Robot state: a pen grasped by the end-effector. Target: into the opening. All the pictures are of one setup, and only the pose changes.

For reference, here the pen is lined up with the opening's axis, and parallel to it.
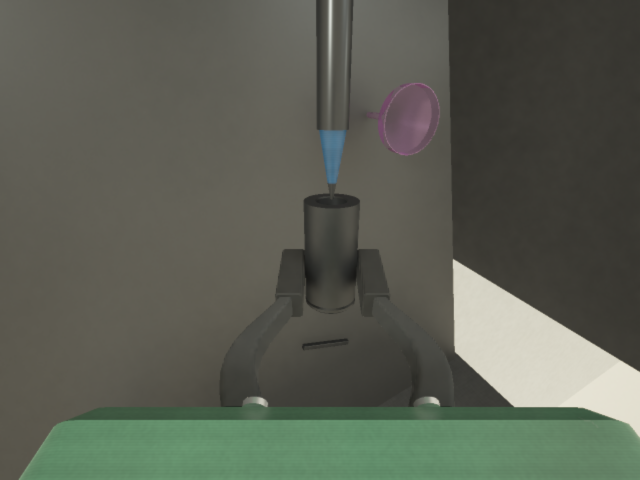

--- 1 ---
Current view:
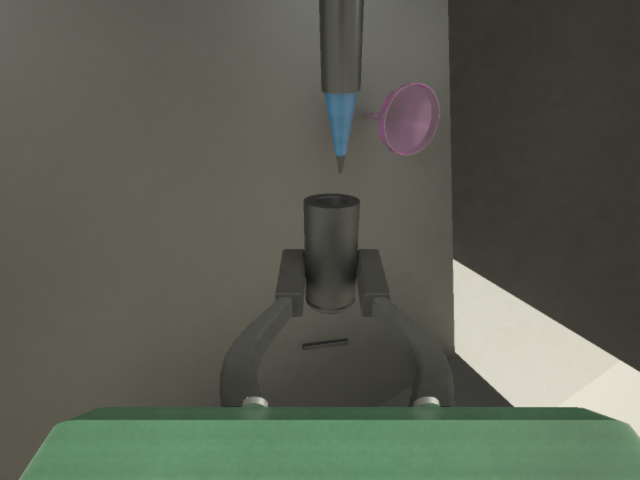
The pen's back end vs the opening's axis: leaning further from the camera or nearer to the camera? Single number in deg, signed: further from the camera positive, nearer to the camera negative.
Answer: -12
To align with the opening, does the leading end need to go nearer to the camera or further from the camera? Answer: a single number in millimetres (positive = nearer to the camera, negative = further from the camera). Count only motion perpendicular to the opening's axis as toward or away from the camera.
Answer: -9.6
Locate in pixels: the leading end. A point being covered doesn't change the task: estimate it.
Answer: (340, 172)
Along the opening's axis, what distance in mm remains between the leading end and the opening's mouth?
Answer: 11.6 mm

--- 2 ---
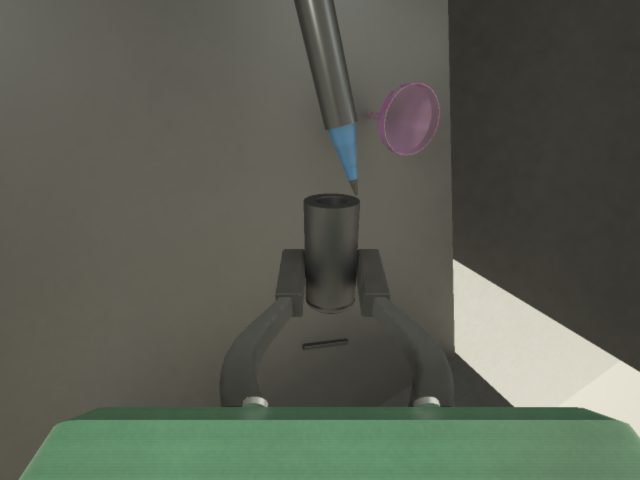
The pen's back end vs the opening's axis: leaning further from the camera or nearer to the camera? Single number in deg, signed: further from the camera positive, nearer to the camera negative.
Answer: -1
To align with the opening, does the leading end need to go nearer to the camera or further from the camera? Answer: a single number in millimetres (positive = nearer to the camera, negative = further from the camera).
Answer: -2.0
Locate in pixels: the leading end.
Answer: (356, 195)
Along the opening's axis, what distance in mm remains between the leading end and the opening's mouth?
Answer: 2.6 mm

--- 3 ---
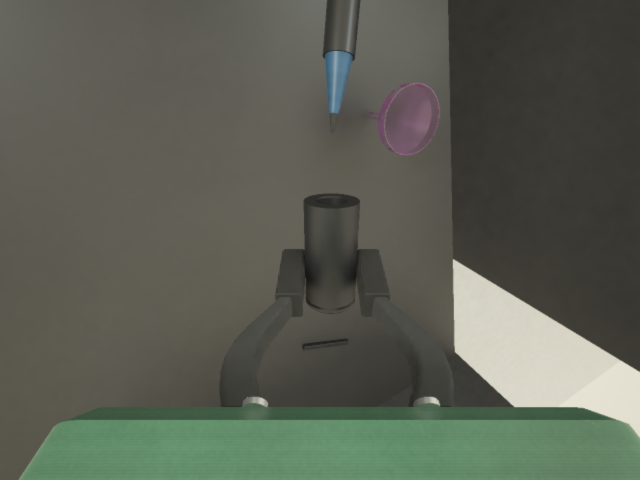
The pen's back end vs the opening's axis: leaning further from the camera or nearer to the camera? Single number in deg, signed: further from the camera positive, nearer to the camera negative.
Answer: 13
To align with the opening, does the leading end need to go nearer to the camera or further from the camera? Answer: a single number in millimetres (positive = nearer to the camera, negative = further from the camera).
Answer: 3.5
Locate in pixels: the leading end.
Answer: (332, 132)
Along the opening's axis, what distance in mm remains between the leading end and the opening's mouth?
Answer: 22.7 mm

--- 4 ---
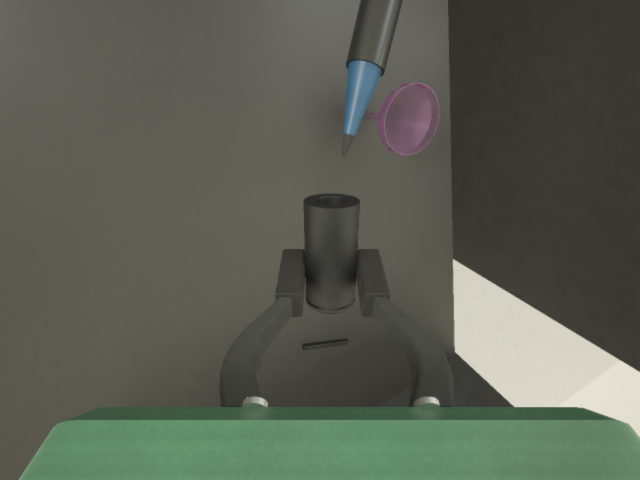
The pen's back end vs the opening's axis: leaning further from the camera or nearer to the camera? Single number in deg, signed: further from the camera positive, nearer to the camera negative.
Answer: 15
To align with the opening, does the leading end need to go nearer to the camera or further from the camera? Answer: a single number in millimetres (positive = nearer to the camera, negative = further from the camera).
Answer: -18.6
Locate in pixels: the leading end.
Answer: (343, 156)
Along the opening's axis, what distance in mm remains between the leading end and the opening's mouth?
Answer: 17.7 mm

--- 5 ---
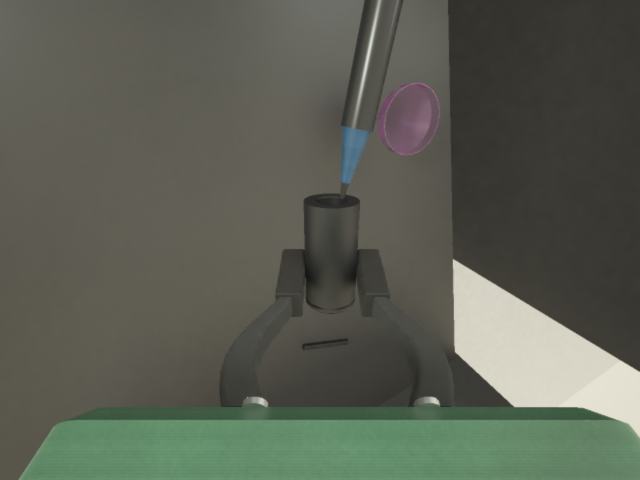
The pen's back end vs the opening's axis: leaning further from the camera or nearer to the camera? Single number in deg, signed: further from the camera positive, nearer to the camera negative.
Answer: 1
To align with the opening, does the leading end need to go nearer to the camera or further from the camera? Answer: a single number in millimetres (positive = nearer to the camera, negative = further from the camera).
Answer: -2.1
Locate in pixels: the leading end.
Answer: (341, 198)
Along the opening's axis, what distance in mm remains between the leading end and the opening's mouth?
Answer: 1.2 mm

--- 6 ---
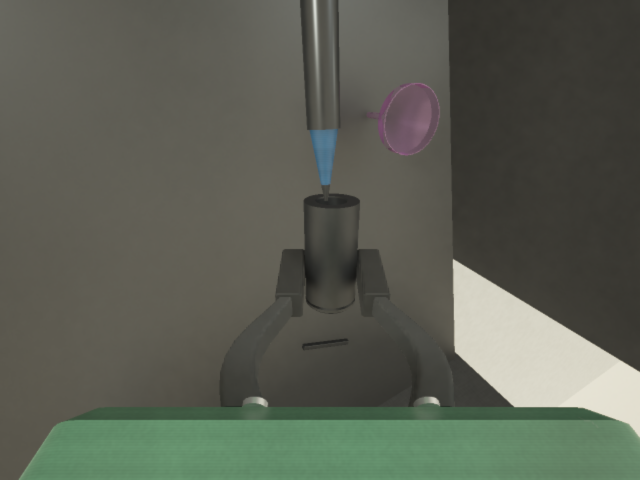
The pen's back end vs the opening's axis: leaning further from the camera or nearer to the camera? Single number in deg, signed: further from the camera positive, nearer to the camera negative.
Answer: 0
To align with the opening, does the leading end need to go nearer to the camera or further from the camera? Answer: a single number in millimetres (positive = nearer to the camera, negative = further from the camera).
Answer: -3.8
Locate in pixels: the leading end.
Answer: (326, 200)
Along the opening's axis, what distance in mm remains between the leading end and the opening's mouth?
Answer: 0.9 mm

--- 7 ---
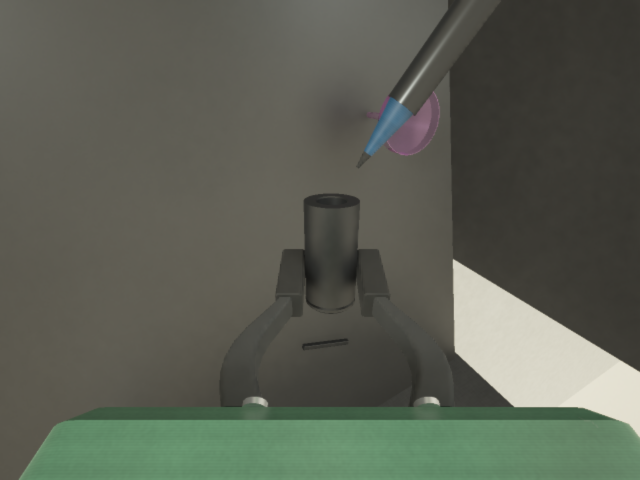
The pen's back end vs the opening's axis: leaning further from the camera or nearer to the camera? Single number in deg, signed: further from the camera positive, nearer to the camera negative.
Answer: -2
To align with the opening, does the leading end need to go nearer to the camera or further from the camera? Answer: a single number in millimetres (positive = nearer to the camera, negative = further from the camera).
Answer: 1.2
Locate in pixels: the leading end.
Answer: (357, 167)
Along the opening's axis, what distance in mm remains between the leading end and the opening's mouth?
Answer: 11.4 mm
